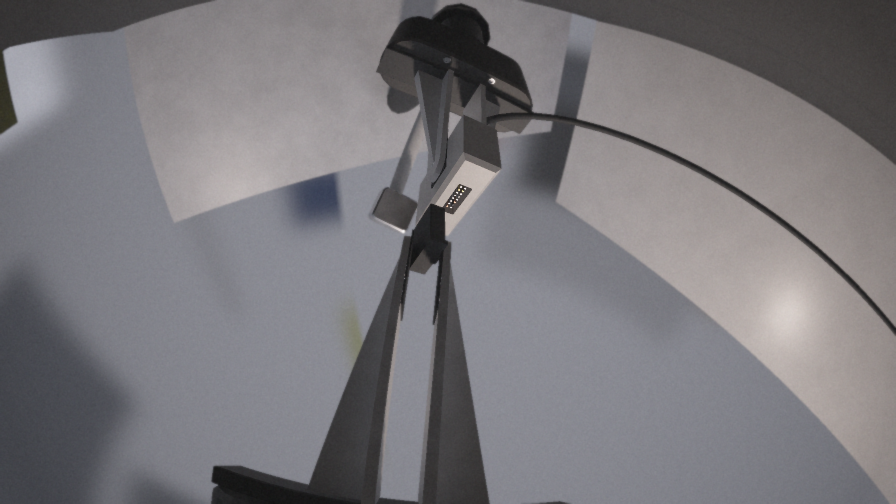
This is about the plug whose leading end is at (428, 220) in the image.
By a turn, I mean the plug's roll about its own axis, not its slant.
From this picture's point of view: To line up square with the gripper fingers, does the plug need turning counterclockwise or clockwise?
counterclockwise
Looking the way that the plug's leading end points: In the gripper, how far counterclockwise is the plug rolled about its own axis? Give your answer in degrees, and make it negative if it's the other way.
-20
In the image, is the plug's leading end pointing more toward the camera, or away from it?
away
